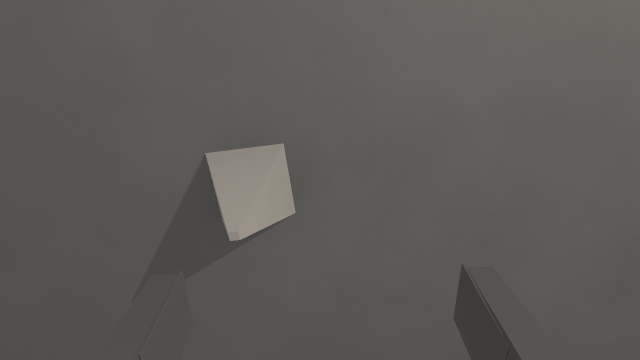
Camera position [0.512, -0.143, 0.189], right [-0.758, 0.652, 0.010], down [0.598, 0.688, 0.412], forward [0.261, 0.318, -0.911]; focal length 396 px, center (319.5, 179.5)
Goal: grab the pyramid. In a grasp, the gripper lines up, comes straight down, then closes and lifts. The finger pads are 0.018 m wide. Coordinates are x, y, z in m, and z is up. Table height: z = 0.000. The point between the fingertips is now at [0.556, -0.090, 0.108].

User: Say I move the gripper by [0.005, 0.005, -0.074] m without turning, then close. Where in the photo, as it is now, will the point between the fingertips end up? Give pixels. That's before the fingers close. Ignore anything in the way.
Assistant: [318, 192]

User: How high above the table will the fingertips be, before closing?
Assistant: 0.034 m

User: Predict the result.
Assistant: A finger hits the pyramid on the way in.

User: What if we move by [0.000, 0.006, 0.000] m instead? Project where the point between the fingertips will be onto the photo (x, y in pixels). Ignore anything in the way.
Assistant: [337, 308]

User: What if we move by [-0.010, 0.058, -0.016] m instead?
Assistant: [457, 349]

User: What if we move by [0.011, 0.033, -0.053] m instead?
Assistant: [352, 269]

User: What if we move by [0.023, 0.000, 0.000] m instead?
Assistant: [258, 339]

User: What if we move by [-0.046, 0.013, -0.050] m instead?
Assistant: [444, 152]

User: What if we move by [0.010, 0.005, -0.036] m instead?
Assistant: [308, 248]
